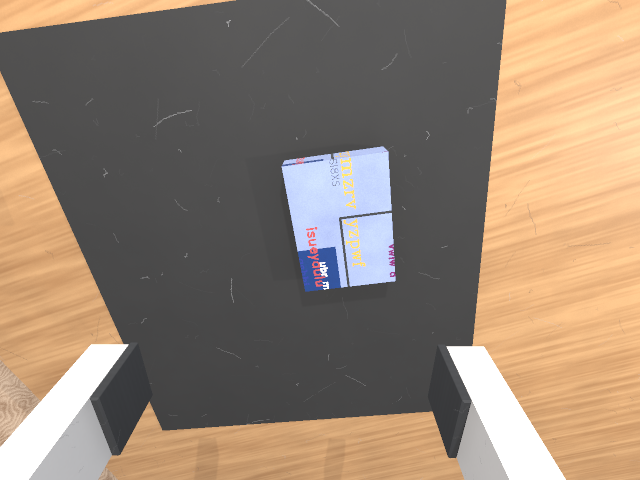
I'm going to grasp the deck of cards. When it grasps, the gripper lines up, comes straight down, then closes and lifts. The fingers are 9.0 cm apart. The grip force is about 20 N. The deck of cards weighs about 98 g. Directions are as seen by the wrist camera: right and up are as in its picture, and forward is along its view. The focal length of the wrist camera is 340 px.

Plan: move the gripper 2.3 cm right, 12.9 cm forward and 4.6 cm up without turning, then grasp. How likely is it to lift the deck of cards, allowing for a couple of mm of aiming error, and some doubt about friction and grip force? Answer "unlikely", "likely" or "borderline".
borderline

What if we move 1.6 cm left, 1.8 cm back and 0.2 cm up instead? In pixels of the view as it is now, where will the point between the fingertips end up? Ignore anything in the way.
(223, 387)
